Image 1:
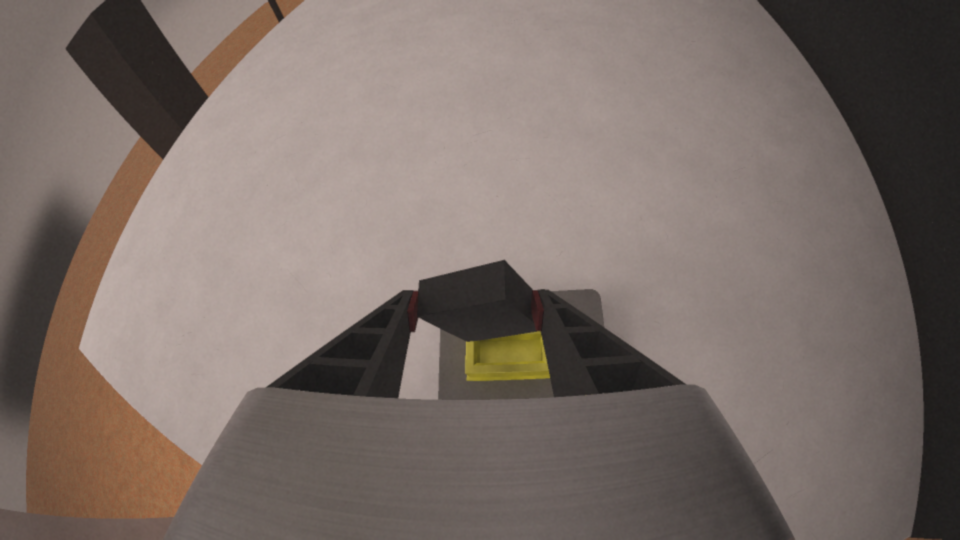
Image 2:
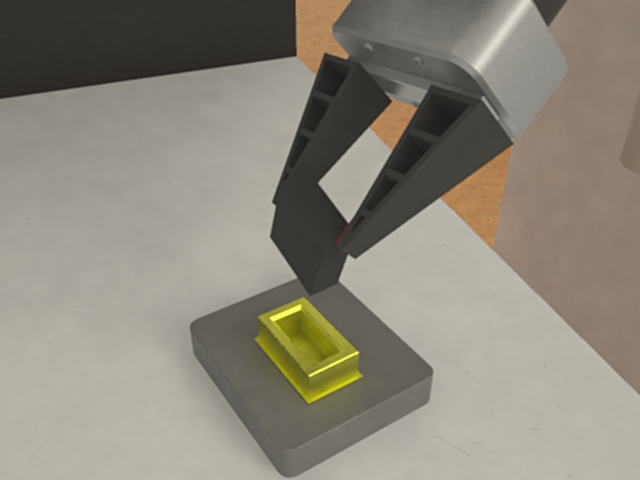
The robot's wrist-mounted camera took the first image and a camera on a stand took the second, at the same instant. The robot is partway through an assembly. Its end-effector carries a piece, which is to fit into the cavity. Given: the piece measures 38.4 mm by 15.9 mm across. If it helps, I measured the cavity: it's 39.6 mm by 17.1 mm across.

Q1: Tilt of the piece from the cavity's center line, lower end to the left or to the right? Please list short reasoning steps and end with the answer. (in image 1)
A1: Lower end at (503, 320)
30 mm back along its center line: (473, 299)
If it were straight, that would be at (498, 298)
The difference has a component of 26.0 px to the left
At about 2.51 px/mm, that's 26.0 / 2.51 = 10.4 mm
Its upper end leans asin(10.4 / 30) = 20° that way, so its lower end points to the right
Final answer: Right

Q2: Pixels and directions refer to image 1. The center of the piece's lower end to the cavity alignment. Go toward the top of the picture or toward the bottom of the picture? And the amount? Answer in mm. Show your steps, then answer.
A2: Lower end at (503, 320), cavity at (509, 347)
Gap along the axis ≈ 49.9 mm
Pushed straight in, it lands at (508, 345)
Its miss has a component of 2.5 px toward the top of the picture
Scale that way ≈ 1.61 px/mm
Offset = 2.5 / 1.61 = 1.6 mm
Final answer: Down, 1.6 mm
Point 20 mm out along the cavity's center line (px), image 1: (507, 339)
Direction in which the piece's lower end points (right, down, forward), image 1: [0.46, 0.40, 0.79]
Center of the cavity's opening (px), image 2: (306, 333)
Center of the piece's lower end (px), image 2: (303, 260)
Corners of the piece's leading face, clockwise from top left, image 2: (269, 237), (296, 226), (337, 284), (310, 296)
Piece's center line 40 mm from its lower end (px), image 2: (317, 209)
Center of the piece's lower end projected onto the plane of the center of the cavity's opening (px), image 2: (304, 335)

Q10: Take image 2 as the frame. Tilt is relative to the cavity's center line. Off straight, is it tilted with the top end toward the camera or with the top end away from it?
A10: Top toward

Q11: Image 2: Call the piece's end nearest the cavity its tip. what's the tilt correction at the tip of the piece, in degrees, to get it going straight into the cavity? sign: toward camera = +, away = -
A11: +18°
